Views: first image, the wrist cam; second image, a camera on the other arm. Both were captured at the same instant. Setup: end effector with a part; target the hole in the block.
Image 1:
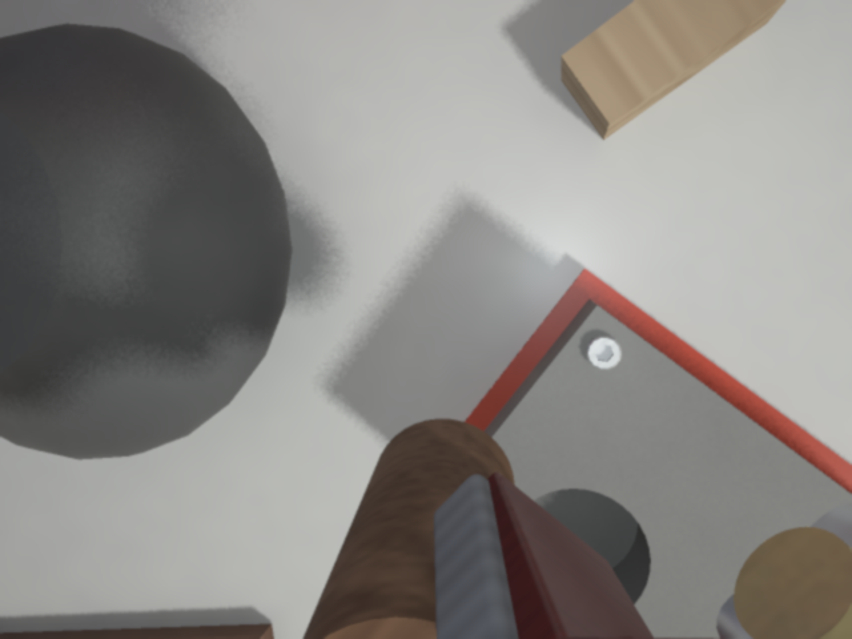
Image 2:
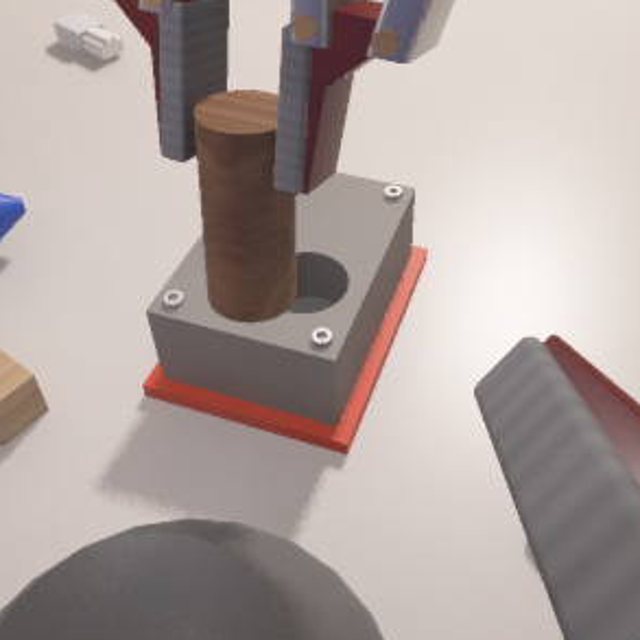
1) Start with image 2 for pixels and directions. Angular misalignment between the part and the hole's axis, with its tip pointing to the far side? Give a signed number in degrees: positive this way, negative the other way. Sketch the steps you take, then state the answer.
Tip at (251, 294)
30 mm back along its center line: (247, 183)
If it were straight, that would be at (238, 193)
The difference has a component of 10.6 px to the far side
At about 2.88 px/mm, that's 10.6 / 2.88 = 3.7 mm
Its tail end leans asin(3.7 / 30) = 7° that way, so its tip points to the near side
So: -7
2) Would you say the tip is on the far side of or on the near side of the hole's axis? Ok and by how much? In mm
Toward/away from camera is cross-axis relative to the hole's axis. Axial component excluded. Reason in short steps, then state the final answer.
Image 2: tip at (251, 294), hole at (305, 281)
Image 1: tip at (443, 486), hole at (576, 557)
Let g be the gap along the axis, d the offset away from image 2's camera, and s the offset to the right in image 2
s ≈ -13.7 mm
In image 2 it looks -2.2 mm out along the axis: 0.72 g + 0.7 d + 0.03 s = -2.2
In image 1 it looks -18.2 mm across the axis (right is positive): 0.97 d - 0.26 s = -18.2
Solving: g = 19.3 mm, d = -22.4 mm
So: near side, 22.4 mm
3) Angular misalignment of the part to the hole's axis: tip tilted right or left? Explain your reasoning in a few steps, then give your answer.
Tip at (251, 294)
30 mm back along its center line: (247, 183)
If it were straight, that would be at (238, 193)
The difference has a component of 9.9 px right
At about 4.75 px/mm, that's 9.9 / 4.75 = 2.1 mm
Its tail end leans asin(2.1 / 30) = 4° that way, so its tip points left
So: left
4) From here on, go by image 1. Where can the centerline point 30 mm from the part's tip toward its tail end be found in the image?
(425, 609)
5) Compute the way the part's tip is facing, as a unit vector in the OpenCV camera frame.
[0.09, -0.16, 0.98]
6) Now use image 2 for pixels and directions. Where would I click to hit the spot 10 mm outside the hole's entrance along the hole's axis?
(303, 254)
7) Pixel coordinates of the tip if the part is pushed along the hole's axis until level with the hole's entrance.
(259, 349)
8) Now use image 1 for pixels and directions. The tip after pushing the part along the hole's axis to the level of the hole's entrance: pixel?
(462, 450)
